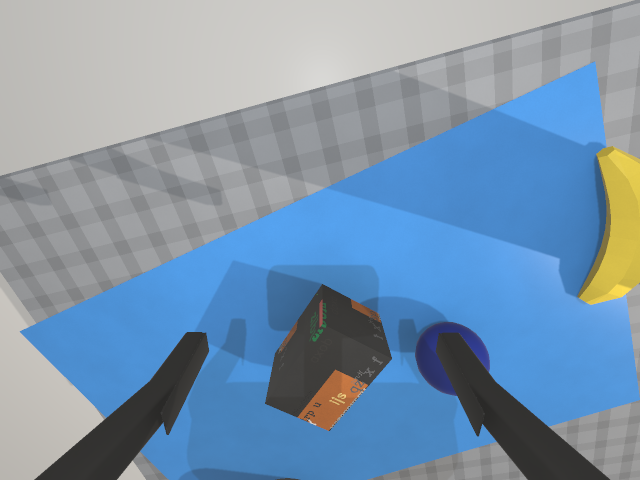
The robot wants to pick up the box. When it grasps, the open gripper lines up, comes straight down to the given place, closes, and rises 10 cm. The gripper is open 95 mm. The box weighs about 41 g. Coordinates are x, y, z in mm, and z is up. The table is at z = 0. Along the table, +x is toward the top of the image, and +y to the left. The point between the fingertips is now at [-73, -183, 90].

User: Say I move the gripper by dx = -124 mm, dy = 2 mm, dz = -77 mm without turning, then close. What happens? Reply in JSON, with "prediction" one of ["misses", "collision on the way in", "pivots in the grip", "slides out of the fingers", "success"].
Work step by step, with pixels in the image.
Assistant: Open fingertips: [259, 402] and [379, 402]
Their height above the table: 13 mm
Way in: clear.
Between the pads: nothing. They close 7 mm to the side of it.
Answer: {"prediction": "misses"}
